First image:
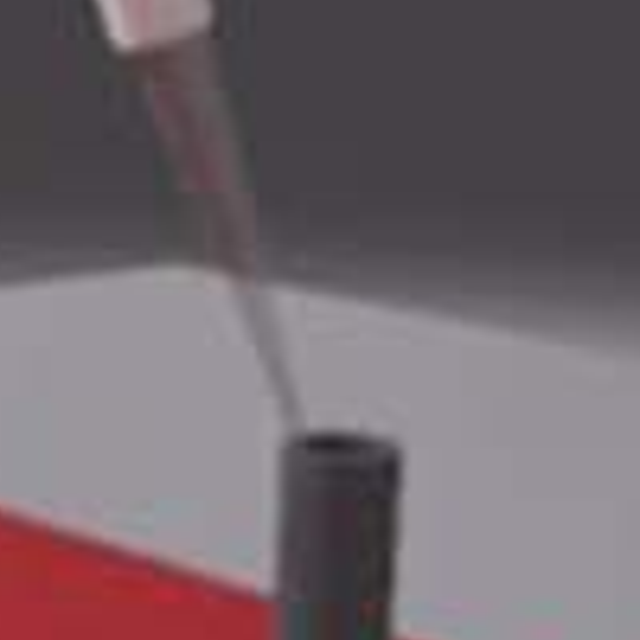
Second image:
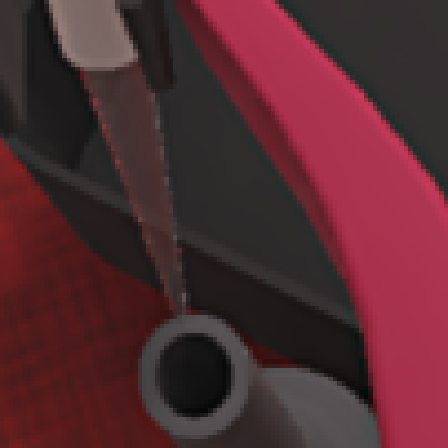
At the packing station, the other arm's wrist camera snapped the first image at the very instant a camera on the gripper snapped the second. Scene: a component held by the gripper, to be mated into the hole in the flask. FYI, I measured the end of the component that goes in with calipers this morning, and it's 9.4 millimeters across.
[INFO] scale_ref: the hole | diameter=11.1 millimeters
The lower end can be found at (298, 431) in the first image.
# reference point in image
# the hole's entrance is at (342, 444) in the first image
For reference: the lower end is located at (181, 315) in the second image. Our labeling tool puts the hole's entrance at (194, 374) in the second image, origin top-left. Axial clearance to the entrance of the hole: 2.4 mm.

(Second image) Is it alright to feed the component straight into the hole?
No. Tilt the component's top 4° to the left and 20° toward the bottom of the picture, pivoting on its lower end. Shift the component 0.6 mm to the right and 7.1 mm toward the bottom of the picture. Then slide it straight in.
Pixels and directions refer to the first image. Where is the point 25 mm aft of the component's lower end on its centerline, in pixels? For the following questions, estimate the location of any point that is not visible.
(237, 246)
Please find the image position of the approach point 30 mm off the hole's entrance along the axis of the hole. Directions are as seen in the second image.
(139, 304)
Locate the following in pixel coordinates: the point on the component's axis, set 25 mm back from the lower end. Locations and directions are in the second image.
(148, 190)
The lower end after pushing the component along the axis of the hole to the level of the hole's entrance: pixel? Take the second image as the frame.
(185, 320)
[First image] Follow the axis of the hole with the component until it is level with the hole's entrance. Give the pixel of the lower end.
(297, 450)
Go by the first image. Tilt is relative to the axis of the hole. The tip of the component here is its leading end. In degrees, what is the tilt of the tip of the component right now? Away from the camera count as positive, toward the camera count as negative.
+7°
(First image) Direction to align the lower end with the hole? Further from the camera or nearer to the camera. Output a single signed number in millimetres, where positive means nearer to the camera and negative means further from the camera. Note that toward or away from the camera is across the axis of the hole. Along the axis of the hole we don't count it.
-4.3
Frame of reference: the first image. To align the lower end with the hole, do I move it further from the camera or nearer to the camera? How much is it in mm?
4.3 mm further
